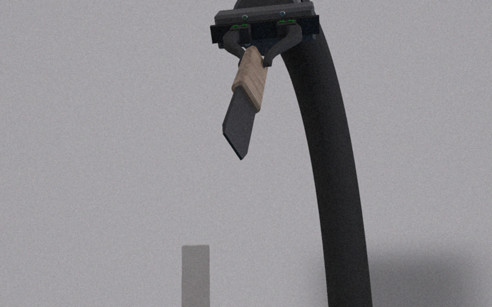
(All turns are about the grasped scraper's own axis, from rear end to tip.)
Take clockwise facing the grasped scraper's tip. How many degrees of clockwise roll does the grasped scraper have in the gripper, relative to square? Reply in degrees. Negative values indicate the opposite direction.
-25
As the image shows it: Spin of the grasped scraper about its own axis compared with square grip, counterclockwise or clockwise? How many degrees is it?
25° counterclockwise
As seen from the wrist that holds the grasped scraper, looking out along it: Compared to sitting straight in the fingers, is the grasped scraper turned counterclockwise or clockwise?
clockwise
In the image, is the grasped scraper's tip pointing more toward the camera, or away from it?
toward
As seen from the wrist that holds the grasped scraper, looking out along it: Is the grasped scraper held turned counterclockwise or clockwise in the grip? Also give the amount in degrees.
25° clockwise
